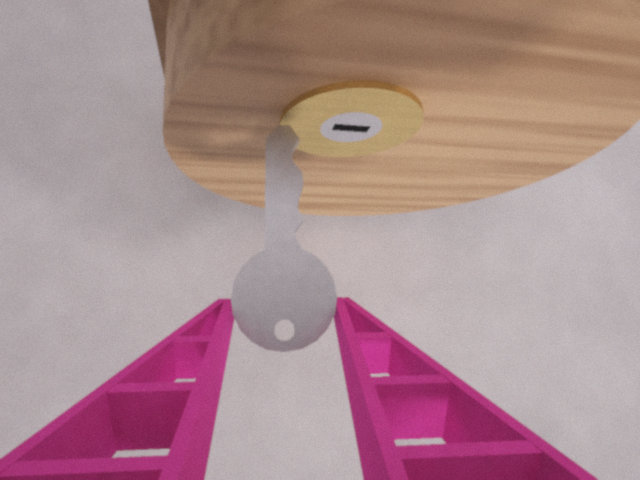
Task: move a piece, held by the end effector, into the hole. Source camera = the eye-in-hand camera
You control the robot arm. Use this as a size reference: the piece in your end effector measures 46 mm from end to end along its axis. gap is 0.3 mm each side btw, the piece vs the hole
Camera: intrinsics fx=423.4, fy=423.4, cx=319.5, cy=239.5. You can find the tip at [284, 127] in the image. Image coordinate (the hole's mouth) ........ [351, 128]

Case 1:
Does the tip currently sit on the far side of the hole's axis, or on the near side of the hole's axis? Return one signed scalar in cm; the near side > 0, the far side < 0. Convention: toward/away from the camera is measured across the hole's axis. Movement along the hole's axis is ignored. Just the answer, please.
0.38
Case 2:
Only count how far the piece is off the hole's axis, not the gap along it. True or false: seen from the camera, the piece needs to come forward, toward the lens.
False
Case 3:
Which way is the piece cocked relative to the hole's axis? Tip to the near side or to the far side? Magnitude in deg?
0 degrees
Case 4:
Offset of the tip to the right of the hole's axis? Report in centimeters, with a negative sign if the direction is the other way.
-1.45
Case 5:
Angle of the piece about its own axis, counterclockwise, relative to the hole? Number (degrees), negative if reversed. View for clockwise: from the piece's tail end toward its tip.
8
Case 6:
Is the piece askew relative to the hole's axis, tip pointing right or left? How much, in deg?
right, 1 degree
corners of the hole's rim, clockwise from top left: [334, 123], [371, 126], [366, 132], [331, 129]
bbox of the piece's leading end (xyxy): [278, 124, 290, 130]
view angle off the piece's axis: 62 degrees
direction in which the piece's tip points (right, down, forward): [-0.02, -0.97, 0.22]
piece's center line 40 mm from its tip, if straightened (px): [289, 318]
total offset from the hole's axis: 1.50 cm
